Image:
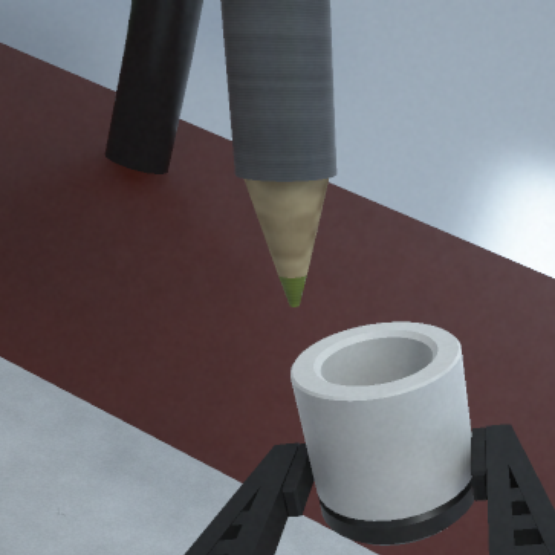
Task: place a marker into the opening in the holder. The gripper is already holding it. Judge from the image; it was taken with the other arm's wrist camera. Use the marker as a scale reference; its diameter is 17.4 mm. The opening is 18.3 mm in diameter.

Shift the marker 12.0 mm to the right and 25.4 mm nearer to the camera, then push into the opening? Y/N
No. Swing the marker's rear end 8 deg to the left and 4 deg nearer to the camera, pivoting on its leading end. Then make that move, and guide it straight in.
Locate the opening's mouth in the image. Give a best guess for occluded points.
(375, 356)
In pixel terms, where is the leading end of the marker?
(294, 305)
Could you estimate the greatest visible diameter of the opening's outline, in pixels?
114
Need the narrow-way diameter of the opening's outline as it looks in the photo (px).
48
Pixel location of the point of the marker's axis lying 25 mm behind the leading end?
(286, 168)
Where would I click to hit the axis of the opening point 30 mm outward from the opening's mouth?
(343, 171)
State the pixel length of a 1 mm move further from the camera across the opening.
2.6
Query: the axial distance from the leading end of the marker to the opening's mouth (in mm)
1.5
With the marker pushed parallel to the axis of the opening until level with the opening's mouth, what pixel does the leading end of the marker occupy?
(296, 313)
